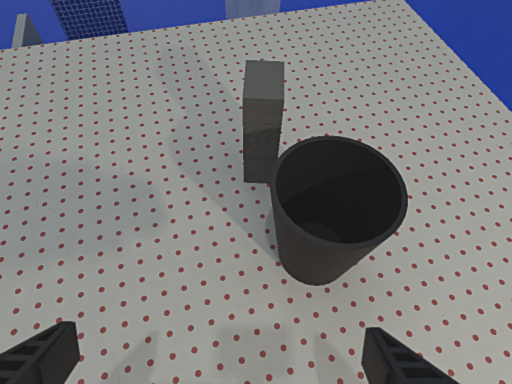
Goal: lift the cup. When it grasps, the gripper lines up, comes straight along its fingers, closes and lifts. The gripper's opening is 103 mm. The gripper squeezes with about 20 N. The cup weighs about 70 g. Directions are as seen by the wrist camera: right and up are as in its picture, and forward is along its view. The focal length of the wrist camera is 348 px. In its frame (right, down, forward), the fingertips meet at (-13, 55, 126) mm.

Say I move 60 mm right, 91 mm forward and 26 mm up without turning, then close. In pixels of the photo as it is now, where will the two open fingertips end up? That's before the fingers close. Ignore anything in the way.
(249, 235) and (413, 238)

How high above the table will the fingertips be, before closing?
66 mm

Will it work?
Yes
